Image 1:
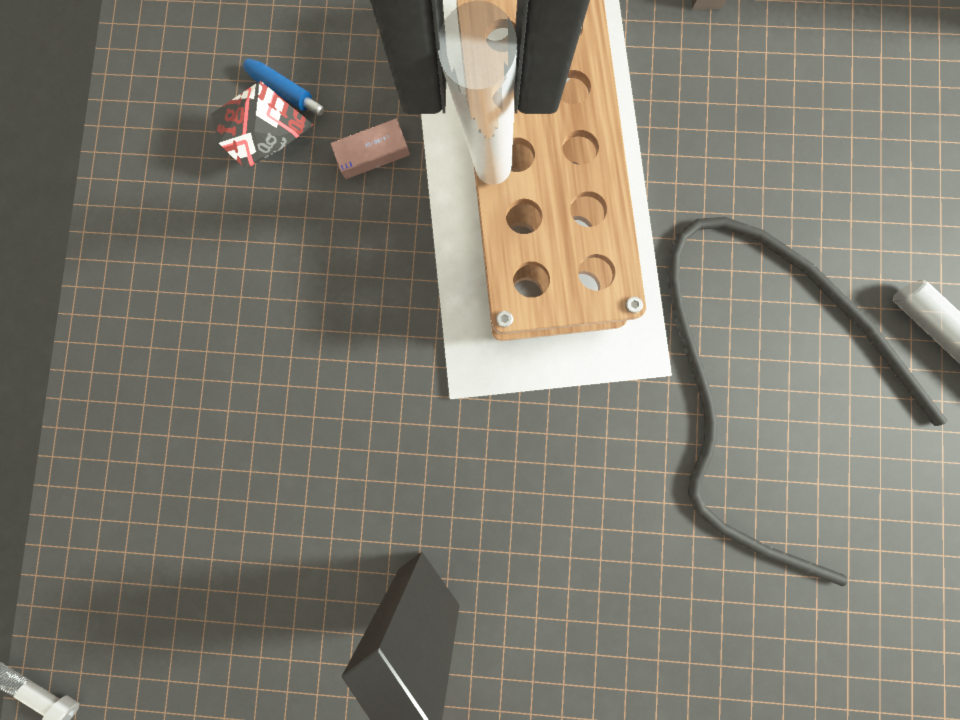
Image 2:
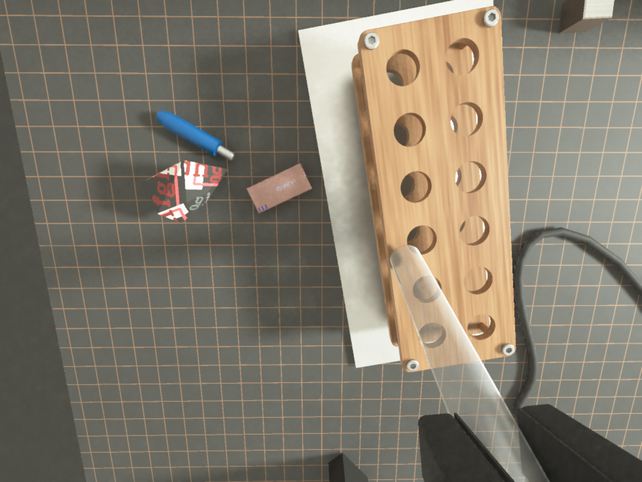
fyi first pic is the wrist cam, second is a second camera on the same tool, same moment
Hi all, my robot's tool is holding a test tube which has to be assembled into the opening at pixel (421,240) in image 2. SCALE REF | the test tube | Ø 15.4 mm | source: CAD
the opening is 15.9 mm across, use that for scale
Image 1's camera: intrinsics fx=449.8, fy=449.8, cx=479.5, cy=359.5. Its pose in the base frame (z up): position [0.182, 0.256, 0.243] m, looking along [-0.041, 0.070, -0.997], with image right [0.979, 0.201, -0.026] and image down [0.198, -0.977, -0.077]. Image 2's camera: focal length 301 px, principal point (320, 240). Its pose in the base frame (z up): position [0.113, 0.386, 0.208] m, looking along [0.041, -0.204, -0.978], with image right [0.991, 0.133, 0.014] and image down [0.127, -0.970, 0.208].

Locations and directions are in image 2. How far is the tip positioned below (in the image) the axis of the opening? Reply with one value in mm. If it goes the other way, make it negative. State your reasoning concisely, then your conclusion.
Tip at (404, 256), opening at (421, 240)
Gap along the axis ≈ 4.2 mm
Pushed straight in, it lands at (402, 254)
Its miss has a component of 14.7 px down in the image
Scale that way ≈ 1.83 px/mm
Offset = 14.7 / 1.83 = 8.0 mm
Final answer: +8.0
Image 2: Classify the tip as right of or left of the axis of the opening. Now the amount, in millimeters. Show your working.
Tip at (404, 256), opening at (421, 240)
Gap along the axis ≈ 4.2 mm
Pushed straight in, it lands at (402, 254)
Its miss has a component of 18.5 px left
Scale that way ≈ 1.87 px/mm
Offset = 18.5 / 1.87 = 9.9 mm
Final answer: Left, 9.9 mm
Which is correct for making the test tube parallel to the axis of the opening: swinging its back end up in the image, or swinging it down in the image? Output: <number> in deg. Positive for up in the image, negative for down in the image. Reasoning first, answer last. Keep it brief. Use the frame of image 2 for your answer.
Tip at (404, 256)
50 mm back along its center line: (437, 326)
If it were straight, that would be at (444, 292)
The difference has a component of 35.8 px down in the image
At about 2.54 px/mm, that's 35.8 / 2.54 = 14.1 mm
Its back end leans asin(14.1 / 50) = 16° that way, so its tip points up in the image
Final answer: +16
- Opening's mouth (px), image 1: (516, 154)
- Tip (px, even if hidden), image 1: (493, 166)
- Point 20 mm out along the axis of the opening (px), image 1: (519, 127)
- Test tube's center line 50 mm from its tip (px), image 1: (488, 132)
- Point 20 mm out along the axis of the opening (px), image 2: (436, 248)
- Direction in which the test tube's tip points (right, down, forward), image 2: [0.00, -0.47, 0.88]
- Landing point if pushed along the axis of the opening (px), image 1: (493, 170)
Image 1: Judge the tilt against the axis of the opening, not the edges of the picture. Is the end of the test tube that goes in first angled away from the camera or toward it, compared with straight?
away
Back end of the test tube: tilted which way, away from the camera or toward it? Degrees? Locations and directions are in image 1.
Toward the camera, 16°
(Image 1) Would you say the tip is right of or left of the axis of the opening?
Left
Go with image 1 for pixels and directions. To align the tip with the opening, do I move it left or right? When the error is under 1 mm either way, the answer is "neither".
Right
